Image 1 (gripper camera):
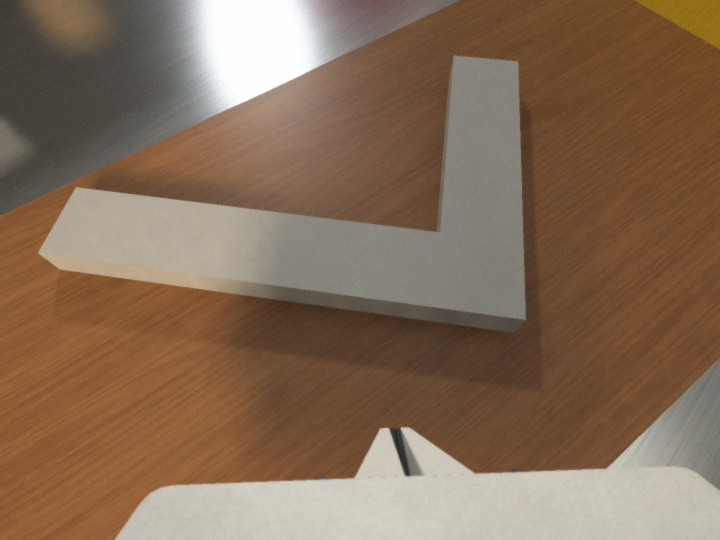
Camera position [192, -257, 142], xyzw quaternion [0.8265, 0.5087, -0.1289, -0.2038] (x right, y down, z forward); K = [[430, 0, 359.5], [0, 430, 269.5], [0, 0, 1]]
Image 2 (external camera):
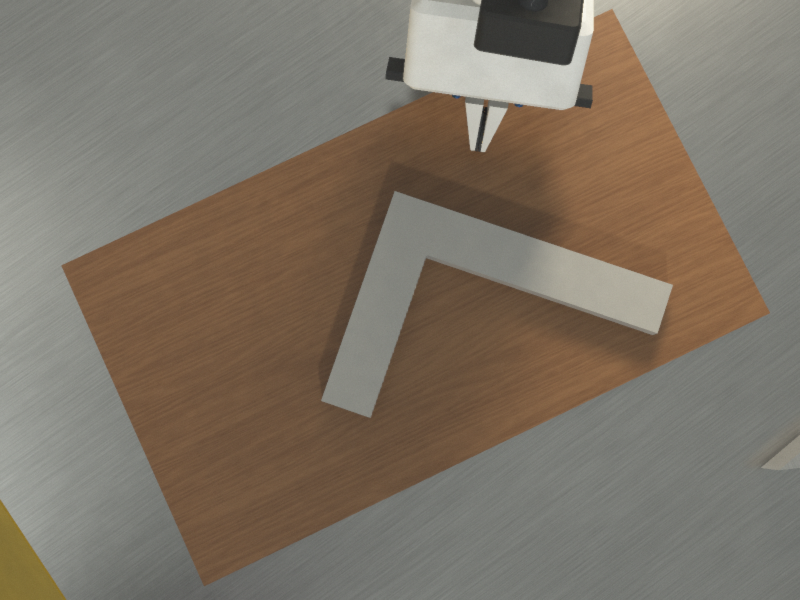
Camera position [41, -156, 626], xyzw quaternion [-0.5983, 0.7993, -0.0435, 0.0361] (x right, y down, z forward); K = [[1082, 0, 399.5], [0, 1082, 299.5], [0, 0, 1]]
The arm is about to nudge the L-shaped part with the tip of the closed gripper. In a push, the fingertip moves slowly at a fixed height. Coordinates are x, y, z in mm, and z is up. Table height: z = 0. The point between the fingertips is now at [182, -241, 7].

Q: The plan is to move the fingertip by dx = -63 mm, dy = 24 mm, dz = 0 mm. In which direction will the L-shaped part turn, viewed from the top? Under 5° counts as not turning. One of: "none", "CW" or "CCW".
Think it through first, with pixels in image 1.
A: The push goes from [394, 437] to [368, 242].
In image 1, it goes mostly up.
The center of mass is at [363, 212].
The push's line passes through the center of mass.
Pushing up, through the center of mass, slides it with almost no turn.
Answer: none

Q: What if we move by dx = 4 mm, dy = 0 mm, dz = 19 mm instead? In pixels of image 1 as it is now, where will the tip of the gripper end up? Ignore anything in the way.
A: [408, 444]

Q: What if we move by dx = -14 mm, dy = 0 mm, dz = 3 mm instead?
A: [372, 391]
